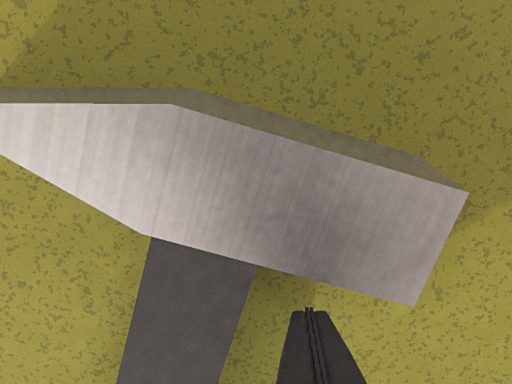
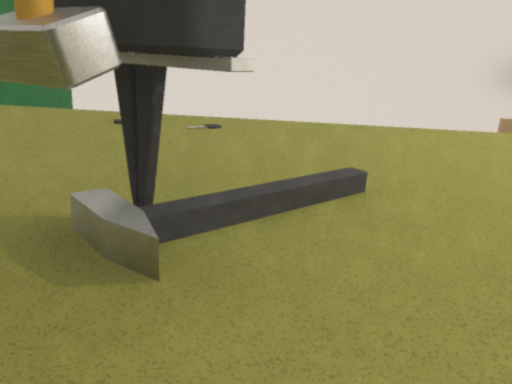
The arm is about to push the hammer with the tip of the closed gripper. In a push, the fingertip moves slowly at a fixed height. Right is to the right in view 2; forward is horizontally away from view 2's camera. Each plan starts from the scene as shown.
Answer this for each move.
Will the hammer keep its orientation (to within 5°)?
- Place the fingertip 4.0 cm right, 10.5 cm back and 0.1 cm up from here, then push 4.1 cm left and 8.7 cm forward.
Yes
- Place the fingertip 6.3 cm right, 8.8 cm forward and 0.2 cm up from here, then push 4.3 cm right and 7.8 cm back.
No
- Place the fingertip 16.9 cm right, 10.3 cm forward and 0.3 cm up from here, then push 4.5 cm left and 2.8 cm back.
Yes
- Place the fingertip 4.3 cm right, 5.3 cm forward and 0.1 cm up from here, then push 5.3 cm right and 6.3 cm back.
No
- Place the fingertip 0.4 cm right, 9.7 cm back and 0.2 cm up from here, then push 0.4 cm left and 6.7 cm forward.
Yes
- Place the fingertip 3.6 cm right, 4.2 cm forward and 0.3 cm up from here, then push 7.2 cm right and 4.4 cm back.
No
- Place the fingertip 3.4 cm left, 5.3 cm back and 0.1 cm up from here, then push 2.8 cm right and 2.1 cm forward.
Yes
